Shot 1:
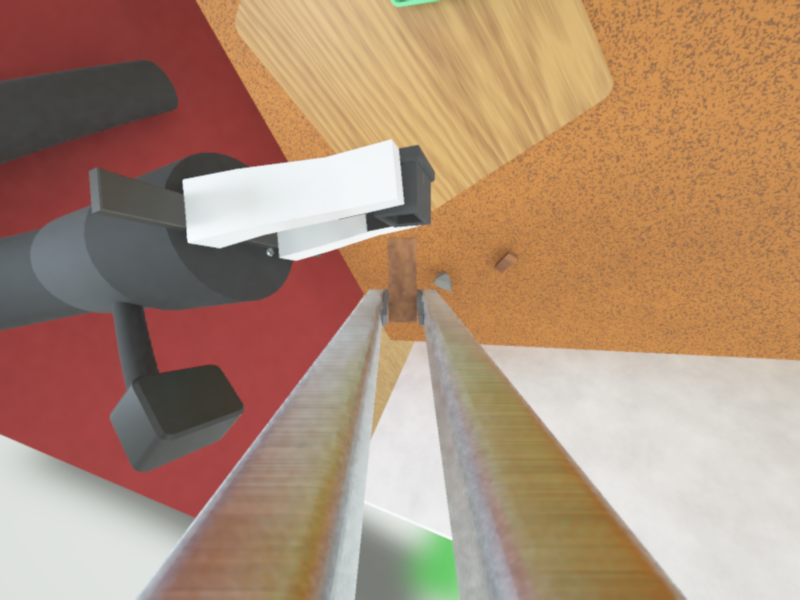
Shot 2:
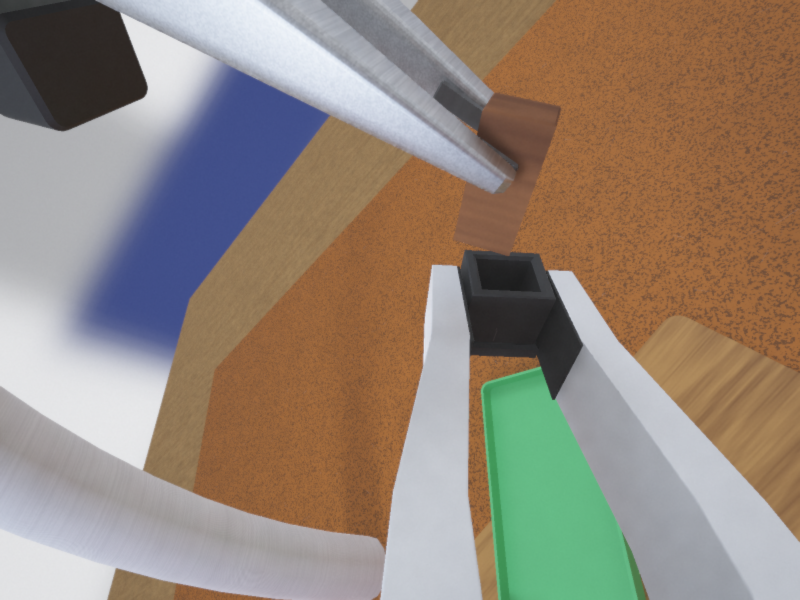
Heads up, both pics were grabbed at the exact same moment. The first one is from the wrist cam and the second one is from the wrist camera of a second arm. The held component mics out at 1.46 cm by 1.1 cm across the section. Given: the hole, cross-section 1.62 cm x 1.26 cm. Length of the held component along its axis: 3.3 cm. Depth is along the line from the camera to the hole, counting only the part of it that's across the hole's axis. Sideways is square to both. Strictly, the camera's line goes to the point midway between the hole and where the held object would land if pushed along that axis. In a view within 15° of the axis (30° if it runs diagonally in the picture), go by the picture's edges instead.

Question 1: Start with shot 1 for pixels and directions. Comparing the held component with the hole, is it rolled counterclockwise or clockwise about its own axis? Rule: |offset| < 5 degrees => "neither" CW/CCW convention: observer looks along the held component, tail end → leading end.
Clockwise

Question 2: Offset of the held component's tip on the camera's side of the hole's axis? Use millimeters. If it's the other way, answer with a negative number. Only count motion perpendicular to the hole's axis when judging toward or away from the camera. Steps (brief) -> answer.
Shot 1: leading end at [401, 240], hole at [404, 220]
Shot 2: leading end at [485, 237], hole at [508, 272]
Let g be the gap along the axis, d the offset away from shot 1's camera, and s the offset to the right in shot 1
s ≈ -1.0 mm
In shot 1 it looks 7.7 mm out along the axis: 0.97 g + 0.25 d = 7.7
In shot 2 it looks -8.6 mm across the axis (right is positive): 1.0 d - 0.04 s = -8.6
Solving: g = 10.2 mm, d = -8.6 mm
Final answer: +8.6

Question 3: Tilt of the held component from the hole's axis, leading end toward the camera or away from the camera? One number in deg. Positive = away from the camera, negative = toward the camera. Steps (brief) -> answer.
If it were straight, the held component would be seen about 79° from end-on
It's seen about 80° from end-on
Its tail end leans 80 - 79 = 1° away from the camera, so its leading end points toward the camera
Final answer: -1
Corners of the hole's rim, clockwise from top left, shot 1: [383, 217], [411, 214], [423, 223], [397, 226]
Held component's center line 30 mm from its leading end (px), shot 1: [402, 313]
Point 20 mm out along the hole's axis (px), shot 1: [404, 266]
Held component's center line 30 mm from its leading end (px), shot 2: [519, 122]
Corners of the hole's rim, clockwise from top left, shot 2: [476, 256], [531, 258], [542, 289], [482, 287]
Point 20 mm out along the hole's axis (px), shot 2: [529, 211]
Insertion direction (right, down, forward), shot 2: [-0.05, 0.69, 0.72]
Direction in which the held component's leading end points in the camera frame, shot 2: [-0.08, 0.69, 0.72]
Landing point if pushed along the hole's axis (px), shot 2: [477, 266]
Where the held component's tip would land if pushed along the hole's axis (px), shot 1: [401, 215]

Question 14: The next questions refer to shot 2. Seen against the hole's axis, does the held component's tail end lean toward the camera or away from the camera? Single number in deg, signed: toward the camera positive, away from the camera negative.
-1
